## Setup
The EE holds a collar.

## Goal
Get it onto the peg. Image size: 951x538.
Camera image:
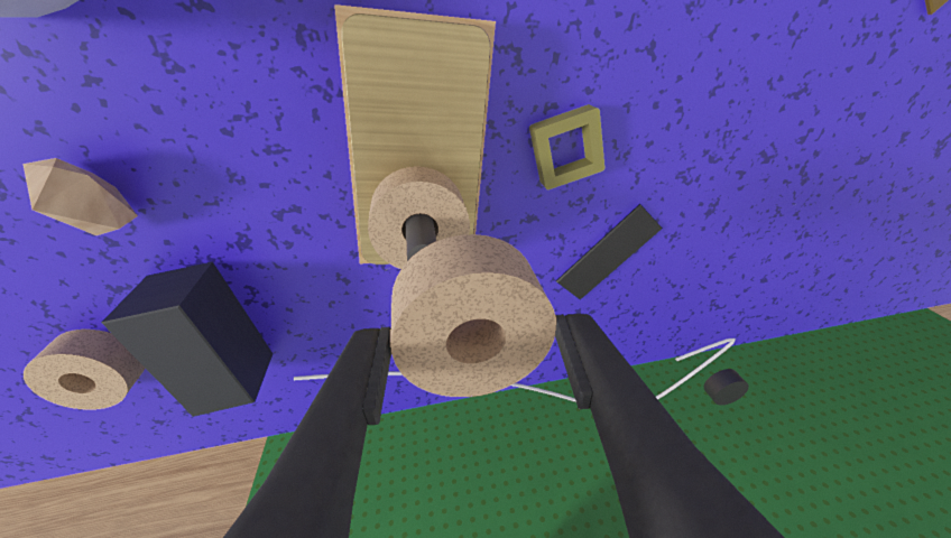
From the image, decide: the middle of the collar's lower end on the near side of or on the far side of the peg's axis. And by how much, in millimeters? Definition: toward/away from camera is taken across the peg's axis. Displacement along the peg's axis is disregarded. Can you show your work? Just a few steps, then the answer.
Leading end at (465, 297), peg at (423, 258)
Gap along the axis ≈ 29.4 mm
Pushed straight on, it lands at (452, 242)
Its miss has a component of 10.8 px to the near side
Scale that way ≈ 2.62 px/mm
Offset = 10.8 / 2.62 = 4.1 mm
Final answer: 4.1 mm to the near side
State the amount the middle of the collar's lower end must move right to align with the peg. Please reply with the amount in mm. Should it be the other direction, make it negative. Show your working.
Leading end at (465, 297), peg at (423, 258)
Gap along the axis ≈ 29.4 mm
Pushed straight on, it lands at (452, 242)
Its miss has a component of 31.2 px right
Scale that way ≈ 3.06 px/mm
Offset = 31.2 / 3.06 = 10.2 mm
Final answer: -10.2
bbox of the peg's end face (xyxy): [407, 244, 439, 271]
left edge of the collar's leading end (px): (393, 310)
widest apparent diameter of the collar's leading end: 144 px
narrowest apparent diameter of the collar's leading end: 113 px
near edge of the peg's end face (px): (420, 244)
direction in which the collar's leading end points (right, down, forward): [-0.17, -0.55, 0.82]
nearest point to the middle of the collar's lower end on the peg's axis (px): (429, 316)
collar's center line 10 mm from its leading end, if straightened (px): (471, 322)
